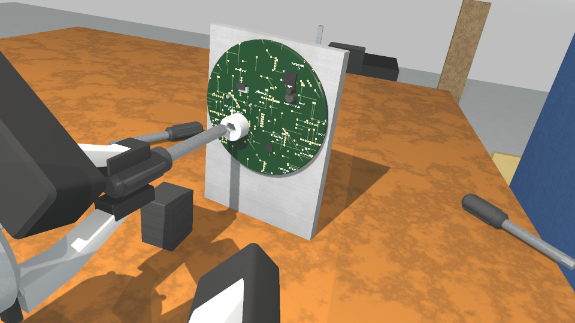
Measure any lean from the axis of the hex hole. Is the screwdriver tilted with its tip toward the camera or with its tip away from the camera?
It's tilted 2° with its tip away from the camera.
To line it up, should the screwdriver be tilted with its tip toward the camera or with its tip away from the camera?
Tilt it 2° with its tip toward the camera.
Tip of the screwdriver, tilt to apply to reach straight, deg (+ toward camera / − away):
2°
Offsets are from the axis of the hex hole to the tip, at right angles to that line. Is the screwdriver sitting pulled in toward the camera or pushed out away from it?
Pushed out away from the camera, 3.9 mm.
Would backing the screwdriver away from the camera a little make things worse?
Yes
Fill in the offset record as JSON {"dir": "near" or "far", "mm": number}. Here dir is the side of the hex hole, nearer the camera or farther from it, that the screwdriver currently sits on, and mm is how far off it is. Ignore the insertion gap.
{"dir": "far", "mm": 3.9}
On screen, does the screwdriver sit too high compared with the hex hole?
Yes
